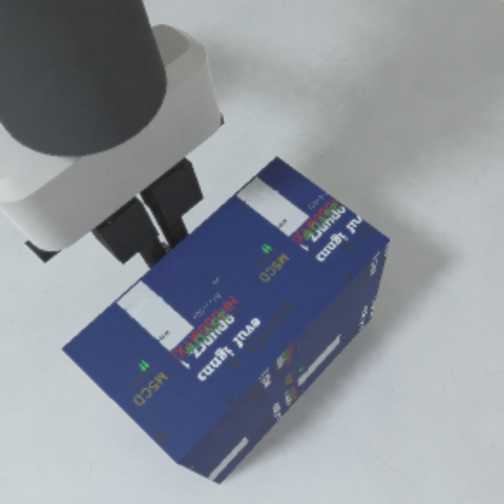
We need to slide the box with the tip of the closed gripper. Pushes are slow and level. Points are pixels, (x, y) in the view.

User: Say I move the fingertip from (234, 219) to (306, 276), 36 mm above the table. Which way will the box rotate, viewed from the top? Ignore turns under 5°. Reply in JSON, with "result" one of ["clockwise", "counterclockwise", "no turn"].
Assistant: {"result": "clockwise"}
